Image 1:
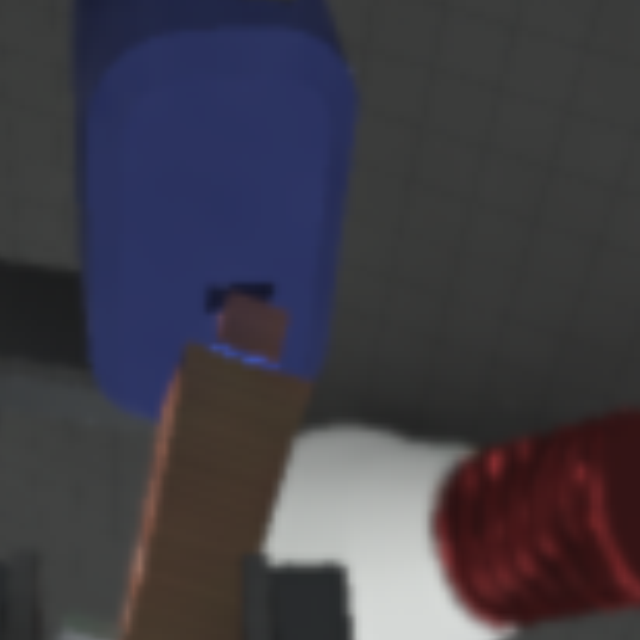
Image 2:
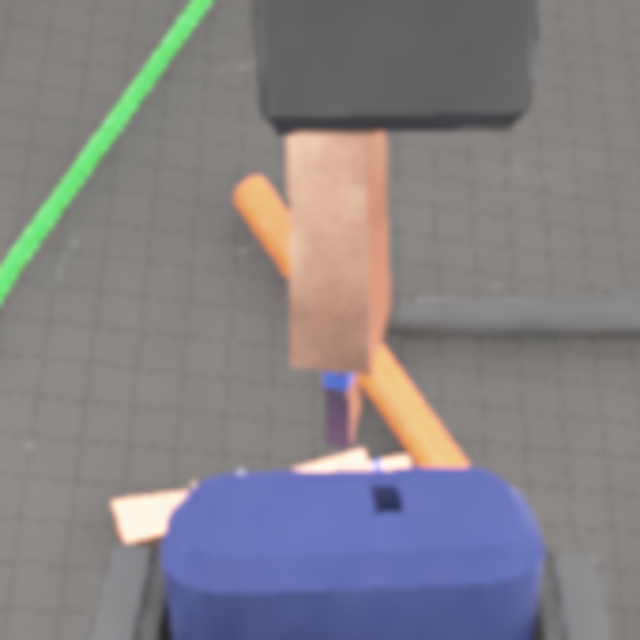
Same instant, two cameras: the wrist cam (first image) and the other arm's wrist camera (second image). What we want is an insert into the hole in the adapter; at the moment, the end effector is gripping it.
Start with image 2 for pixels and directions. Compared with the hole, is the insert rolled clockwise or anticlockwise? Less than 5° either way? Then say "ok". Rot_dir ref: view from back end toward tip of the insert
Clockwise
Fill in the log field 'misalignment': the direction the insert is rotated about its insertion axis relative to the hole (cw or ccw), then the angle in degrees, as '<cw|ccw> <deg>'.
cw 14
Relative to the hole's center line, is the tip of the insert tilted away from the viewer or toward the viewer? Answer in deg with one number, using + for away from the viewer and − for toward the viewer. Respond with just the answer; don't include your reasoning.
16
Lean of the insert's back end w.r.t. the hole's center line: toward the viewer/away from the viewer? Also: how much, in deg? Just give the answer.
Toward, 16°
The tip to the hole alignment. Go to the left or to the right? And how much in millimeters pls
Right, 4 mm
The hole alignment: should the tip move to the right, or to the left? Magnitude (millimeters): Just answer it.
Right, 4 mm
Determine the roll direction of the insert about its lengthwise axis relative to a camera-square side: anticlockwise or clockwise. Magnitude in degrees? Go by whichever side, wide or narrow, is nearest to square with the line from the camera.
Can't tell exactly from this view: somewhere between 27° clockwise and 7° anticlockwise. A closer look or another angle would help.
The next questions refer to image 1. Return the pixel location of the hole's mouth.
[239, 299]
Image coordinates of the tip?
[256, 311]
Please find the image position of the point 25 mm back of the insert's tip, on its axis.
[193, 581]
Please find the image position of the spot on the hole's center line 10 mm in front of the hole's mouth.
[260, 394]
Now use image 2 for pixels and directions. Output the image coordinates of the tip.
[342, 429]
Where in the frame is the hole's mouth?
[386, 497]
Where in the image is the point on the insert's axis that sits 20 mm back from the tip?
[338, 178]
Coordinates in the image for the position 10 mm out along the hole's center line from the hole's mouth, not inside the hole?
[389, 380]
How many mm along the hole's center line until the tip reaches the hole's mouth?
6 mm
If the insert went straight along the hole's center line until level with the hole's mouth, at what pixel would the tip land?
[343, 498]
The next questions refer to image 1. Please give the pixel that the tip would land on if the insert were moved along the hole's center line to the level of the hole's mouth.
[243, 255]
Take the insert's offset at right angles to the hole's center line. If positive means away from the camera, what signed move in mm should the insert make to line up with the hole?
+3 mm
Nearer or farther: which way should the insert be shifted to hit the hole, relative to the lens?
Farther
